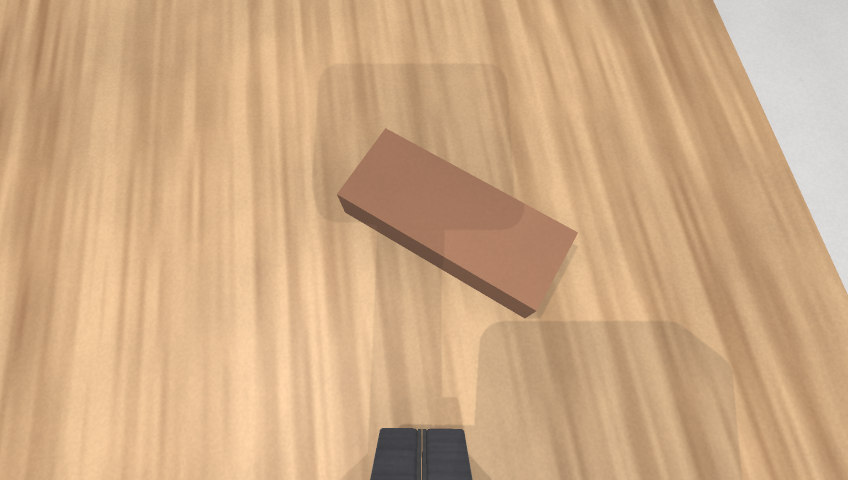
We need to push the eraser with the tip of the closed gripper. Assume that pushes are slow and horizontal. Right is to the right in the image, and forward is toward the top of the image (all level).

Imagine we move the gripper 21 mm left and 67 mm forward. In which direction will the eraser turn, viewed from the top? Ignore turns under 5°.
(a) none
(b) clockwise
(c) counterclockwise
b
